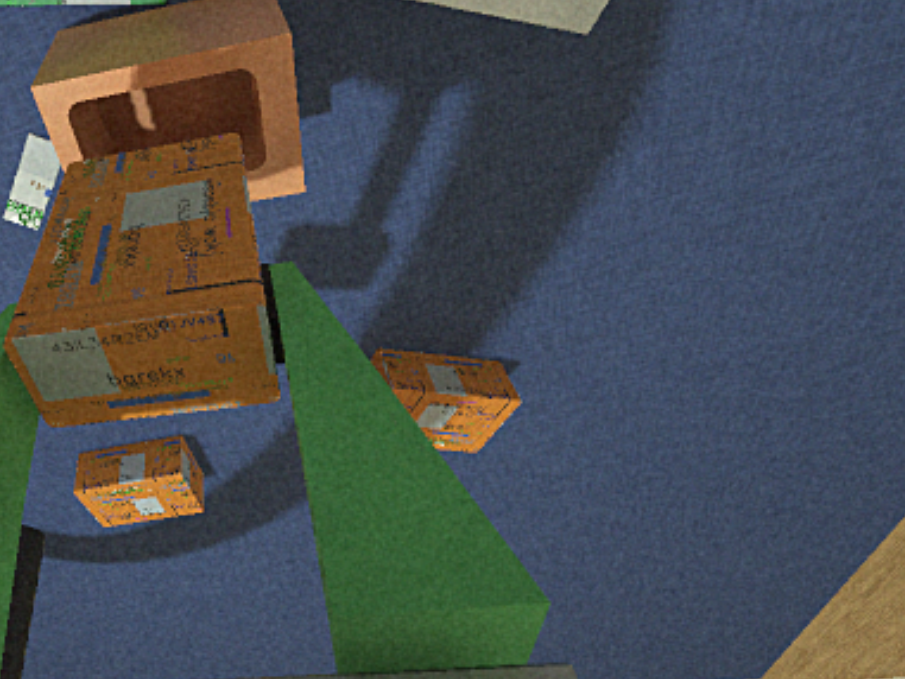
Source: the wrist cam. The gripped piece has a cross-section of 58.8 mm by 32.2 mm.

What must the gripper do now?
Swing the gripped piece's tail end 2.5 degrees farther from the camera, pivoting on its leading end. Move the gripped piece 10 mm closer to the camera. Then guide it straight in.
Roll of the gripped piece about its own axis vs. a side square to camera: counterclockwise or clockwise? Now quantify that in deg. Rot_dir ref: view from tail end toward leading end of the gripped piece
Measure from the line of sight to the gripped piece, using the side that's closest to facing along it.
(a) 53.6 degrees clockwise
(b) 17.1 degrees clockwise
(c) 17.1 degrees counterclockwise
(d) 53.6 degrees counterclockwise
c
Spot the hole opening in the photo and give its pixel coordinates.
(169, 137)
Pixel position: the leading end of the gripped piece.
(161, 188)
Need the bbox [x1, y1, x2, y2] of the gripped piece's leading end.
[65, 131, 252, 239]
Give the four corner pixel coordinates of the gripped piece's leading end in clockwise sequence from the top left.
(65, 163), (239, 131), (252, 213), (93, 239)
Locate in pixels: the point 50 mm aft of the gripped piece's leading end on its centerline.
(153, 282)
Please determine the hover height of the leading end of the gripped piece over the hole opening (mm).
19 mm
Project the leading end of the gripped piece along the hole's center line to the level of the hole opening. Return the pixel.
(162, 161)
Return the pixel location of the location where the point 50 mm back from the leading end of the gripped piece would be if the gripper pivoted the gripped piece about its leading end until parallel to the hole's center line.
(157, 288)
